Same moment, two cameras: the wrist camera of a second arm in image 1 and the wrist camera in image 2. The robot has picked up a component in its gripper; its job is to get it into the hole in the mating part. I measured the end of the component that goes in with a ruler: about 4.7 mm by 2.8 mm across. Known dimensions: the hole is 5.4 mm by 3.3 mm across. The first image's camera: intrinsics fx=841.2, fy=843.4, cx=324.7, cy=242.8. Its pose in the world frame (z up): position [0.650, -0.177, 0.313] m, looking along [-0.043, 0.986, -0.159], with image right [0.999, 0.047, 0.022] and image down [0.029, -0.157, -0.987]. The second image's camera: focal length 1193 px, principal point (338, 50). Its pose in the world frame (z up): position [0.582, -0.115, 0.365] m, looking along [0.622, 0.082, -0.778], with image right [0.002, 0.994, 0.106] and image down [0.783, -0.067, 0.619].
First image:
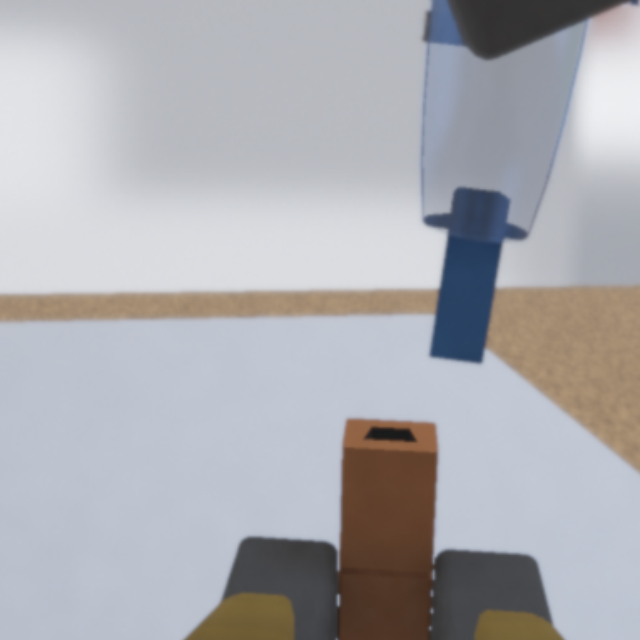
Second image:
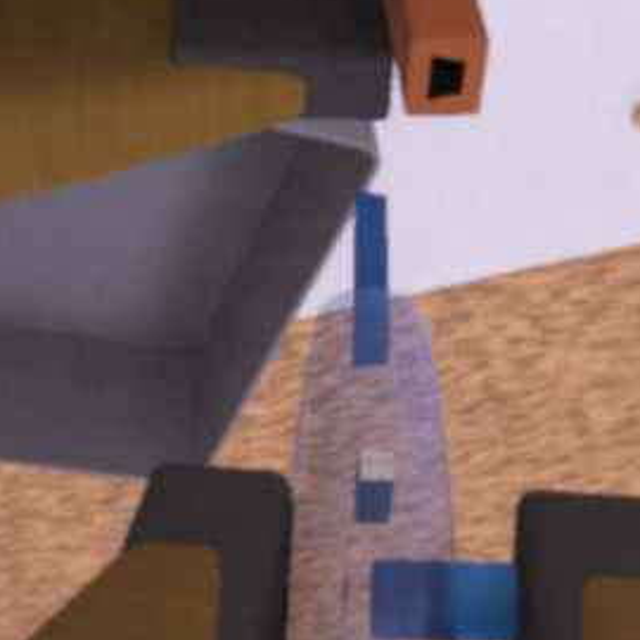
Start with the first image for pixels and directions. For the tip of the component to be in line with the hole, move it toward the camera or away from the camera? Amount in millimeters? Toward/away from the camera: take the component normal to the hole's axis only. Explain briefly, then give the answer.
The first image: tip at (454, 355), hole at (390, 434)
The second image: tip at (370, 206), hole at (446, 78)
Let g be the gap along the axis, d the offset away from the first image's camera, and s the offset to the right in the first image
s ≈ 5.6 mm
In the first image it looks 7.1 mm out along the axis: 0.92 g + 0.4 d - 0.01 s = 7.1
In the second image it looks -9.0 mm across the axis (right is positive): 0.95 d - 0.3 s = -9.0
Solving: g = 11.1 mm, d = -7.7 mm
Answer: Away, 7.7 mm

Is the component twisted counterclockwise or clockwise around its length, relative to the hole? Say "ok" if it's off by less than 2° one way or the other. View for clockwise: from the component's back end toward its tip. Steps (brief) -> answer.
Across its tip, its midline runs from (428, 351) to (480, 358)
Matched to the hole, that would run from (428, 351) to (480, 358)
So it's rolled about 0°
Answer: ok

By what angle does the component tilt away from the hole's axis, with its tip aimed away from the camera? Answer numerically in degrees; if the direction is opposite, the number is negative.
5

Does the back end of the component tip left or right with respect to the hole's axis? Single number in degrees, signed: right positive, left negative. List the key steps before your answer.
Tip at (454, 355)
20 mm back along its center line: (490, 129)
If it were straight, that would be at (465, 125)
The difference has a component of 23.7 px right
At about 12.32 px/mm, that's 23.7 / 12.32 = 1.9 mm
Its back end leans asin(1.9 / 20) = 5° that way, so its tip points left
Answer: 5
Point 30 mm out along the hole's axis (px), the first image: (400, 131)
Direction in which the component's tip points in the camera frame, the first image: [-0.10, 0.95, 0.28]
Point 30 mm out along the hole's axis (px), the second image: (505, 337)
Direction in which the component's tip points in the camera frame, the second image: [0.02, -0.69, 0.73]
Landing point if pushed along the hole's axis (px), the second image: (359, 122)
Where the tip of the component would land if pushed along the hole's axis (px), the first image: (448, 473)

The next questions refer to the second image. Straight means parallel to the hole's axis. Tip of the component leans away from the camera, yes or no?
No

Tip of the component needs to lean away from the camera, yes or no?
Yes

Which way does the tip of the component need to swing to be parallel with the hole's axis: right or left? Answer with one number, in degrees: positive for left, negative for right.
6

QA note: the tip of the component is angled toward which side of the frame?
Right
